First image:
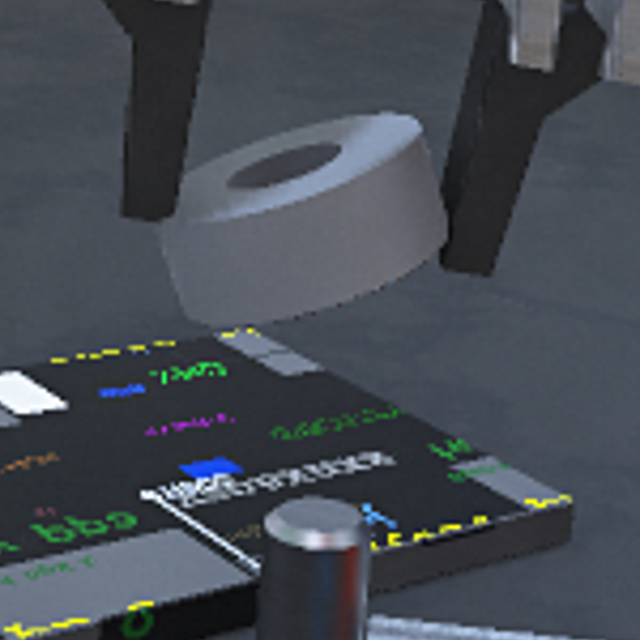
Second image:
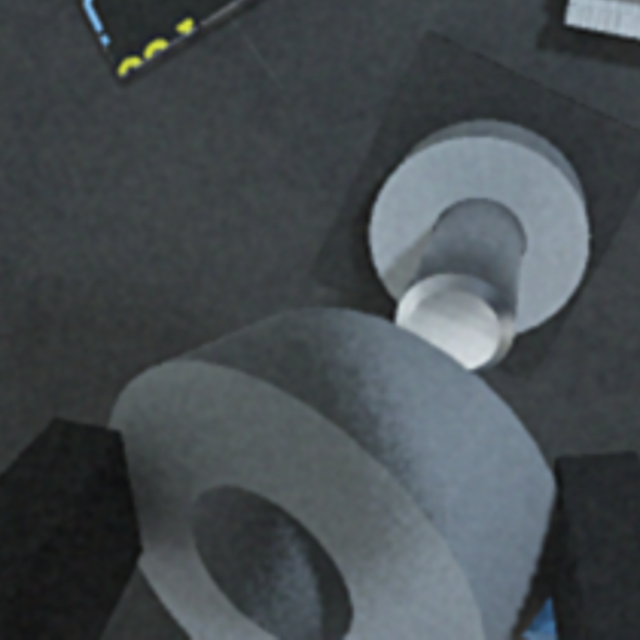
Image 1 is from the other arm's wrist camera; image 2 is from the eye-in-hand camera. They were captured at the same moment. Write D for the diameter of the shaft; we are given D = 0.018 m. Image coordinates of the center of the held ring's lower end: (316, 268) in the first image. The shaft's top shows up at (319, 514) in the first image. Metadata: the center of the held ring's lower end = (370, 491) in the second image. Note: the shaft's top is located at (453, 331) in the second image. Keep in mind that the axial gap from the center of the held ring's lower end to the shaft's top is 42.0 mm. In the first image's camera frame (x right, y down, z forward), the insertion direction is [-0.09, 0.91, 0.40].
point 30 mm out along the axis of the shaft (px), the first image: (333, 342)
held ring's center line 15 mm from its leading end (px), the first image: (287, 178)
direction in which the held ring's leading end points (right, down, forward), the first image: [0.28, 0.87, 0.40]
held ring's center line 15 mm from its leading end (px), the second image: (279, 561)
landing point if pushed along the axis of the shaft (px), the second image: (429, 329)
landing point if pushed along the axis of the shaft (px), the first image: (297, 513)
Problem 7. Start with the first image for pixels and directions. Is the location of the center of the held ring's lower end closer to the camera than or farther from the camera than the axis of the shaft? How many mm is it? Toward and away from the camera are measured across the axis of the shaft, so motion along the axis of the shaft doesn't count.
closer, 0.3 mm
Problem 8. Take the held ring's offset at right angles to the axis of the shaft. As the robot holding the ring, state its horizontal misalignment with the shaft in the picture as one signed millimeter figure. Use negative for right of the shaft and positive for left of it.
+3.6 mm
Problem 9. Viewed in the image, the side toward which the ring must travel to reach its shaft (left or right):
Right
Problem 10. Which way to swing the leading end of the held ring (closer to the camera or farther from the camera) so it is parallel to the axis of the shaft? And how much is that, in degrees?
closer, 1°
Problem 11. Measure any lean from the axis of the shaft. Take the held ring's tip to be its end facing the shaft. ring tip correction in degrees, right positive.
-22
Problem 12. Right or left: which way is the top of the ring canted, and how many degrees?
Left, 22 degrees
